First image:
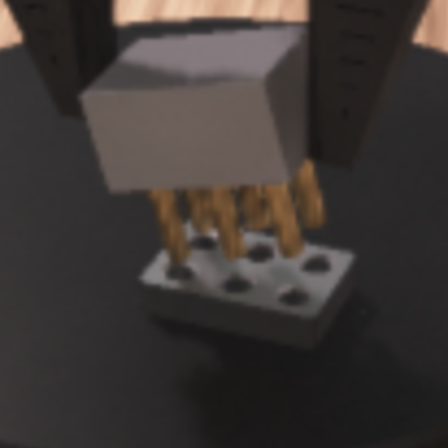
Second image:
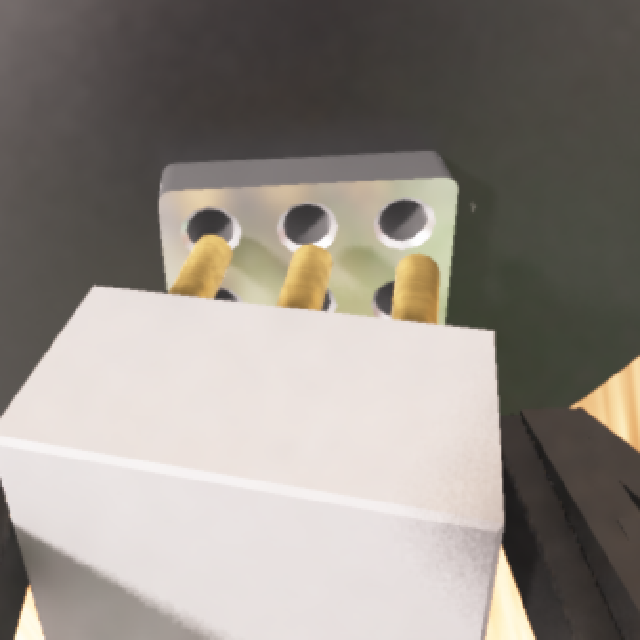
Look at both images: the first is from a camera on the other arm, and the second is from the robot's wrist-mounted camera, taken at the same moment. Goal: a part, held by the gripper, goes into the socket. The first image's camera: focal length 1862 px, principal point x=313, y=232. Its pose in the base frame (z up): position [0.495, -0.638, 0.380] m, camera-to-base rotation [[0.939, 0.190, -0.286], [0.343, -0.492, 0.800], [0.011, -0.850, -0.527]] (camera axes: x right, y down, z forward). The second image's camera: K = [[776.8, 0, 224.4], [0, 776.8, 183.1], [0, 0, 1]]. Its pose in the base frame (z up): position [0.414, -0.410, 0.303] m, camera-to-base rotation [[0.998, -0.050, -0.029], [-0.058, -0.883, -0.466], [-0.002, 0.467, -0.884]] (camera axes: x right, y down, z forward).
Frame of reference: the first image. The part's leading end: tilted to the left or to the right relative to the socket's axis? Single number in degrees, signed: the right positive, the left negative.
+14
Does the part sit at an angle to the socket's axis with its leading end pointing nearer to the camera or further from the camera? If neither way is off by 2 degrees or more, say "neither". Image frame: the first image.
nearer
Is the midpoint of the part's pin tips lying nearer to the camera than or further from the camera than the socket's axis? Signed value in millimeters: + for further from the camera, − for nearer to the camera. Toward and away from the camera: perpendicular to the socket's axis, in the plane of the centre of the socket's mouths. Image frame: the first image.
0
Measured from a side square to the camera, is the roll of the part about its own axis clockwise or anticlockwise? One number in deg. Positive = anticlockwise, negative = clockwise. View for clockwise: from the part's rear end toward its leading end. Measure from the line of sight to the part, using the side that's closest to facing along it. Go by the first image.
-29
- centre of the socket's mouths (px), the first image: x=248, y=267
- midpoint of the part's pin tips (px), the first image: x=247, y=239
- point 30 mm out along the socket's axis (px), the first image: x=246, y=63
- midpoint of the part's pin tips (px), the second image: x=312, y=303
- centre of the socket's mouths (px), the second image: x=307, y=268
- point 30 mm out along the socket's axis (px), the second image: x=362, y=600
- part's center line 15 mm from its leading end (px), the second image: x=274, y=441
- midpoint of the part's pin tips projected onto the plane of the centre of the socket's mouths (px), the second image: x=307, y=271
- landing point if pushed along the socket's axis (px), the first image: x=247, y=268
